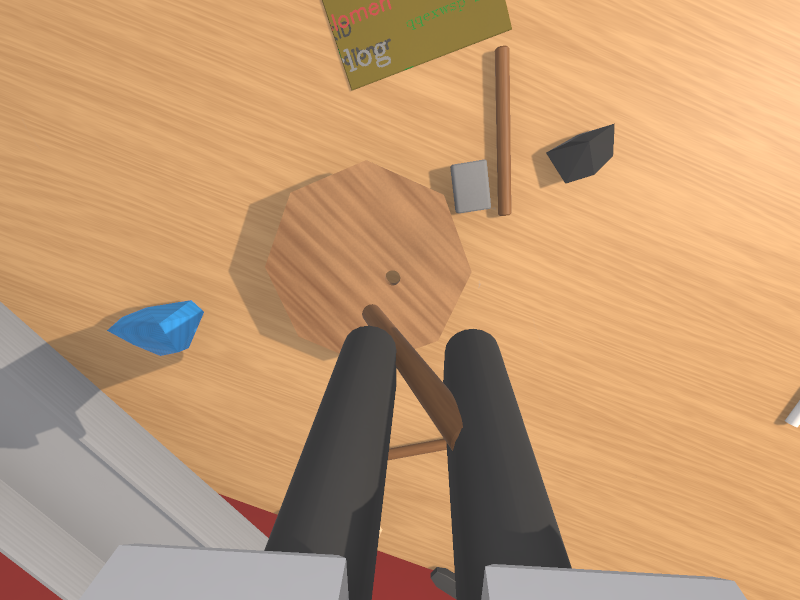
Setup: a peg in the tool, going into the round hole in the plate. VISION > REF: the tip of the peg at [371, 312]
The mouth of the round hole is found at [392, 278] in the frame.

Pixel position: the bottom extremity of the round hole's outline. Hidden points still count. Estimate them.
[392, 285]
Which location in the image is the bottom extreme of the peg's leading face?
[371, 319]
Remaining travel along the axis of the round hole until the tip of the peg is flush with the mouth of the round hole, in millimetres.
Hard to tell from nearly end-on: probably 51 to 71 mm. A side view would help.
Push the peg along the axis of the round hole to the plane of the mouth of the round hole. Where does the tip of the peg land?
[387, 274]
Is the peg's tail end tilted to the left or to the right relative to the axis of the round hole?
right
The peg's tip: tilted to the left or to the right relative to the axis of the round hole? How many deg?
20° left
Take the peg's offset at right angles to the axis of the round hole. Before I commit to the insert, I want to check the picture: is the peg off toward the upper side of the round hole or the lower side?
It's off toward the upper side in the picture.
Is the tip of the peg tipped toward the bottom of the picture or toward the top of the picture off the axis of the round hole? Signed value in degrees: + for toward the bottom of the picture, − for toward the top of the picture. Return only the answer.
-1
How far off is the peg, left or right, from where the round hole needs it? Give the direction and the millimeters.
2 mm left
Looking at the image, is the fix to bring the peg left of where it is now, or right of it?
The fix is to bring it right.
